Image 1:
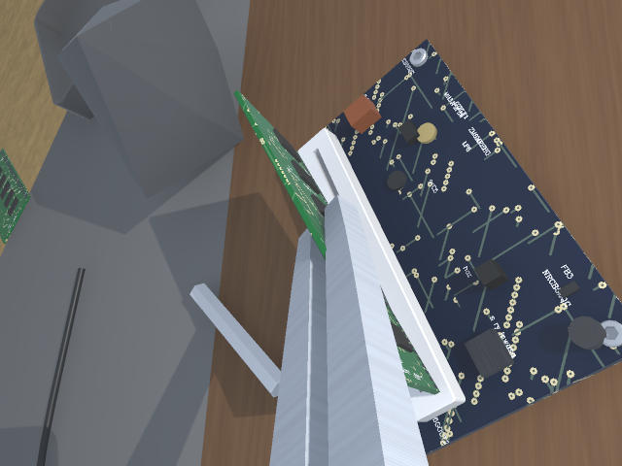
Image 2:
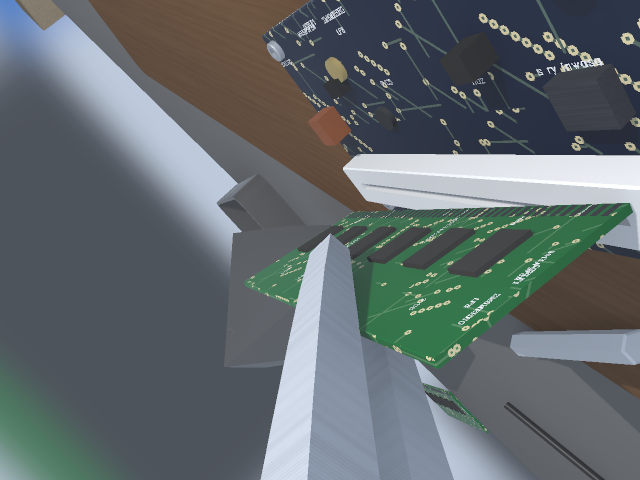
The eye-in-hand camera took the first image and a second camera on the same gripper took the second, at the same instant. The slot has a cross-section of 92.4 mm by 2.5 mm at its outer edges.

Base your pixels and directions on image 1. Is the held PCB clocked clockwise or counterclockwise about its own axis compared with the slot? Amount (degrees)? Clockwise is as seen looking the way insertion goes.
counterclockwise, 5 degrees

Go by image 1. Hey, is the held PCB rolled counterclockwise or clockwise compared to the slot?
counterclockwise

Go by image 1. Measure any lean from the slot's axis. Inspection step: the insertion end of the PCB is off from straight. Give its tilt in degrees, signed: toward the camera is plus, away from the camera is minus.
-11°

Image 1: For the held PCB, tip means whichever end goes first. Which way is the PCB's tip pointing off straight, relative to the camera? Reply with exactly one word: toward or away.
away

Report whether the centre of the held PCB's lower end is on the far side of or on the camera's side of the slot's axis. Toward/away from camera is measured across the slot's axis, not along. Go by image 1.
camera's side

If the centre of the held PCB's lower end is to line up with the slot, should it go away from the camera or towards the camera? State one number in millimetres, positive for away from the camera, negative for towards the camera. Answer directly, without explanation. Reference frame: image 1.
2
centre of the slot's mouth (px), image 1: (361, 252)
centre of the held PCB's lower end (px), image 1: (357, 257)
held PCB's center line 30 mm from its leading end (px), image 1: (317, 223)
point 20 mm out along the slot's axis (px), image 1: (323, 235)
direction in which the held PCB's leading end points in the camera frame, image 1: [0.42, 0.33, 0.85]
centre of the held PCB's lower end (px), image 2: (446, 211)
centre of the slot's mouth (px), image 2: (450, 197)
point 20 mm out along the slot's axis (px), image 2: (391, 256)
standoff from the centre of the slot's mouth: 4 mm
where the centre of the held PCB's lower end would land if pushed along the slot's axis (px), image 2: (458, 198)
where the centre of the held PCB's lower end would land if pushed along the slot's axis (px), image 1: (364, 260)
